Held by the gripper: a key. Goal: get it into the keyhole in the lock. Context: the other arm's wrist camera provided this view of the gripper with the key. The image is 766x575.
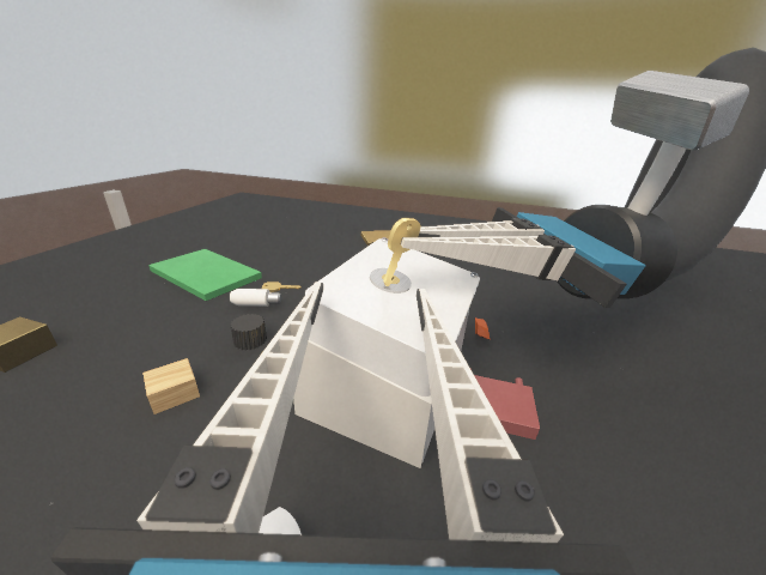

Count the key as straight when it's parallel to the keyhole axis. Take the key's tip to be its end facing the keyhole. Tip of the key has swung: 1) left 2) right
1
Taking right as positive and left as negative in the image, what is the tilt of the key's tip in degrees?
-4°
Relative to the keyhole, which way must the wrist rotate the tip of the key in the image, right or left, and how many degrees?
Right, 4 degrees
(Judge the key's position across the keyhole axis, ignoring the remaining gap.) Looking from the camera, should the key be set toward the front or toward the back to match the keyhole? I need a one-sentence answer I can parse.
It should be set toward the back.
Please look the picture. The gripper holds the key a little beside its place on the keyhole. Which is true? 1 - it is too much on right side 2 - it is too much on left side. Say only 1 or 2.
2
